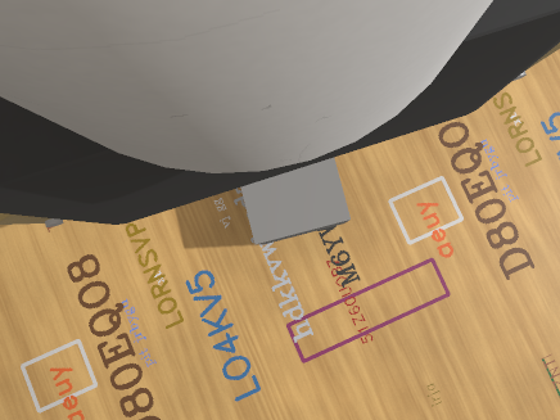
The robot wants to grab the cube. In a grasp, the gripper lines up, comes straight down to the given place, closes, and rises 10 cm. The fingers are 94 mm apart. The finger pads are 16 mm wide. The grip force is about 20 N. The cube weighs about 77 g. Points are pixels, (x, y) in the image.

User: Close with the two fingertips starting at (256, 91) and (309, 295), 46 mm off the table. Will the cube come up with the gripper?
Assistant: No.
